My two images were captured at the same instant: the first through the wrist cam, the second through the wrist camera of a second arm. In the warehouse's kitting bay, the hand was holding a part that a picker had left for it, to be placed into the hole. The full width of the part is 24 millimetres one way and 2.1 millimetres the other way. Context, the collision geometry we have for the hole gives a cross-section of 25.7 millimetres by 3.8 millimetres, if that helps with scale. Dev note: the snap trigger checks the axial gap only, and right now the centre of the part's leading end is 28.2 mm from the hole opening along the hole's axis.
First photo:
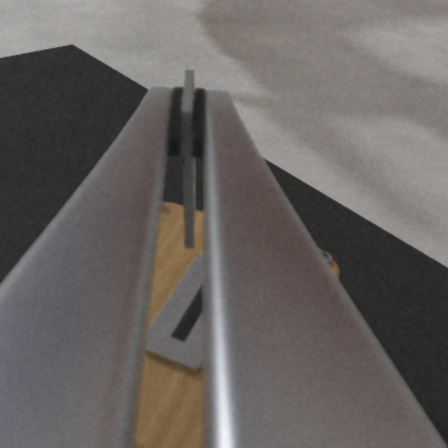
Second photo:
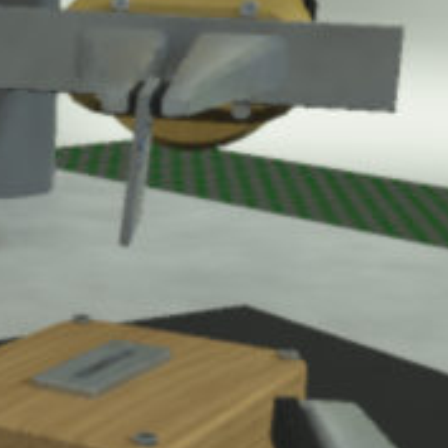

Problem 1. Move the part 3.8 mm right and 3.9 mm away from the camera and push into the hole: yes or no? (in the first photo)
No. Tilt the part's back end 5° right, pivoting on its leading end. Roll it 22° clockwise, as seen from its back end. Then make that move, and guide it straight in.
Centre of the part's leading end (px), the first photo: x=190, y=217
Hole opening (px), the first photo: x=198, y=303
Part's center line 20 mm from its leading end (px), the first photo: x=189, y=139
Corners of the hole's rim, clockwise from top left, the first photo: x=209, y=271, x=222, y=275, x=184, y=341, x=170, y=336
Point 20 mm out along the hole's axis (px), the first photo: x=204, y=238
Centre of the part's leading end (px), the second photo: x=129, y=232
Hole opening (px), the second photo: x=104, y=362
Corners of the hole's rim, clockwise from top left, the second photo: x=67, y=375, x=124, y=348, x=139, y=350, x=83, y=378
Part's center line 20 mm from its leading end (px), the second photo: x=141, y=141
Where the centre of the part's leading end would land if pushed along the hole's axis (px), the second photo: x=124, y=359
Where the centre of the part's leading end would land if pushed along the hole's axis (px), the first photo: x=181, y=313
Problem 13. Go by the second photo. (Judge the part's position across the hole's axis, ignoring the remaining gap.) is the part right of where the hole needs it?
yes
